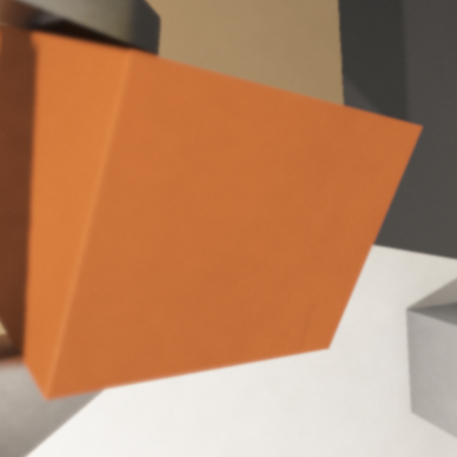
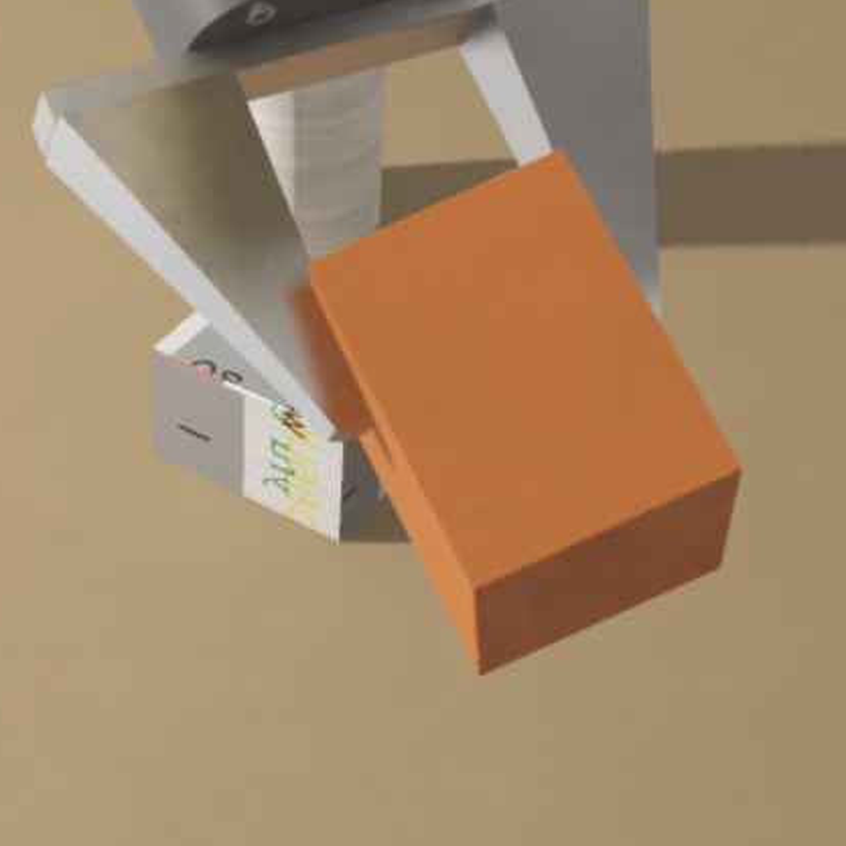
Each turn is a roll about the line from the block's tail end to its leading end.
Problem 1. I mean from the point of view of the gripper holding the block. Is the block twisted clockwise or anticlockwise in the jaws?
clockwise
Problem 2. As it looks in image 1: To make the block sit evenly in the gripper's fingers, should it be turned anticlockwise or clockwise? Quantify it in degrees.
anticlockwise, 17°
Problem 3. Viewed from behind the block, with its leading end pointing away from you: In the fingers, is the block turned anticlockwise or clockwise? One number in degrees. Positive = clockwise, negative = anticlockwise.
17
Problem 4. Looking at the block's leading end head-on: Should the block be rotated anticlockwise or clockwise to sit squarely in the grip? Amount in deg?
clockwise, 17°
